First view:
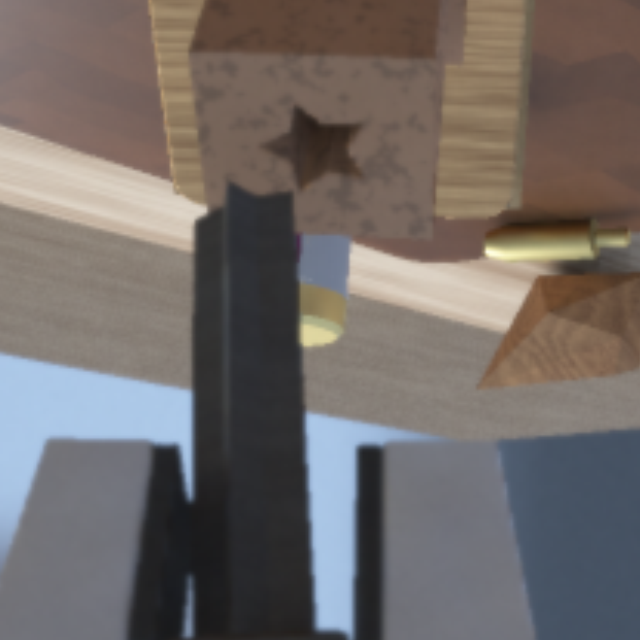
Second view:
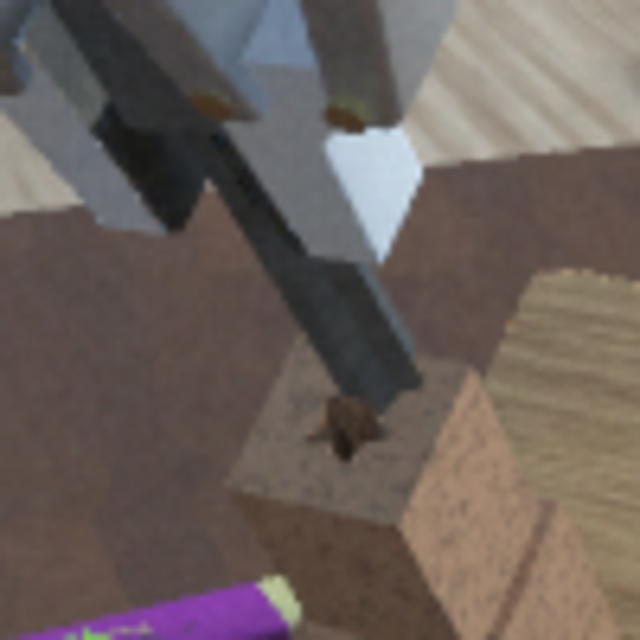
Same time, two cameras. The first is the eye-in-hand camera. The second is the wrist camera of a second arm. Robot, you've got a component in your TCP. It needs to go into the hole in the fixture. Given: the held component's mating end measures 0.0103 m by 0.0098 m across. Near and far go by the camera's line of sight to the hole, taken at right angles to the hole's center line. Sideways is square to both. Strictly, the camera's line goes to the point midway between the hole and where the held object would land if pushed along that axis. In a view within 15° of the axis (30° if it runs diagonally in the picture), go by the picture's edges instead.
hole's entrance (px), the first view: [315, 149]
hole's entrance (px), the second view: [348, 426]

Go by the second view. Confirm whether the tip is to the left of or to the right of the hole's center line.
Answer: right

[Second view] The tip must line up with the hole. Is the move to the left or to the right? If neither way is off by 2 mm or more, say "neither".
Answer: left
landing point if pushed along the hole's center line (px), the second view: [402, 411]
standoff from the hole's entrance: 6.4 mm

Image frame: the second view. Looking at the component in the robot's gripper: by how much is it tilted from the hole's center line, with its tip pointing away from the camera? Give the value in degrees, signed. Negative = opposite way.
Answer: -10

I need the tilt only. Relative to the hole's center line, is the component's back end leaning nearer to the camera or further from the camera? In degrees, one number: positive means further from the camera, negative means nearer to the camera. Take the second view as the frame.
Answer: 10
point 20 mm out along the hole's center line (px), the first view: [289, 293]
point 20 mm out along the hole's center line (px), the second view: [295, 329]
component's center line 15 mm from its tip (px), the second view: [336, 295]
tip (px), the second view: [387, 381]
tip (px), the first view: [249, 216]
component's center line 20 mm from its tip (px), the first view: [253, 382]
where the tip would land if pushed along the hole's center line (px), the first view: [259, 173]

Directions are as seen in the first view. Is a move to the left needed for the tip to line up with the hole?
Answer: no

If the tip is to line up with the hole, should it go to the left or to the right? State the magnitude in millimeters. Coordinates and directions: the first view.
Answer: 5.0 mm right
